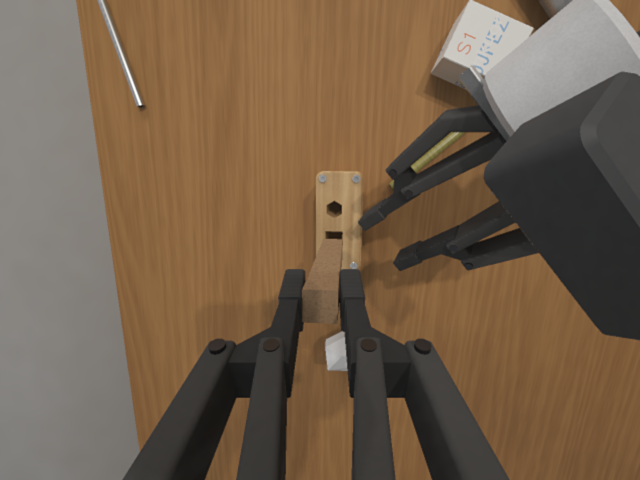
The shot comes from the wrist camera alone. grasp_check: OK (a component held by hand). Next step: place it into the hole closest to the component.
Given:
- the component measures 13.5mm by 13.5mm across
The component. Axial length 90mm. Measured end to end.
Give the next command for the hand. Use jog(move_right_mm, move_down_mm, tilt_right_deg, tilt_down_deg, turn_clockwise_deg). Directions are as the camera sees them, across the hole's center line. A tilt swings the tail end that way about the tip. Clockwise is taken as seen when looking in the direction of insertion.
jog(-1.1, 0.5, -1, 0, 0)
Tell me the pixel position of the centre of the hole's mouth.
[333, 240]
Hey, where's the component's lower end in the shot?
[332, 248]
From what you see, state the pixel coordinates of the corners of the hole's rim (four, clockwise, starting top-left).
[325, 231], [342, 232], [342, 249], [325, 248]
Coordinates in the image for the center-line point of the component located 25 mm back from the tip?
[330, 258]
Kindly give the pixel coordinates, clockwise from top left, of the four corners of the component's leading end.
[323, 238], [342, 239], [342, 258], [323, 257]
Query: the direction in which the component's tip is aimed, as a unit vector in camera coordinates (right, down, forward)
[0.07, -0.21, 0.98]
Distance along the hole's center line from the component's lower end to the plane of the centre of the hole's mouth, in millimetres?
Can't tell exactly when looking along the axis: probably 15 to 38 mm. A side view would settle it.
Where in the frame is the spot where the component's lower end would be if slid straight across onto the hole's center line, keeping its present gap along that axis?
[331, 249]
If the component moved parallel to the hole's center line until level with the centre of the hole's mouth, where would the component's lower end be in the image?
[335, 239]
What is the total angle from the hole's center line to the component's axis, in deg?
1
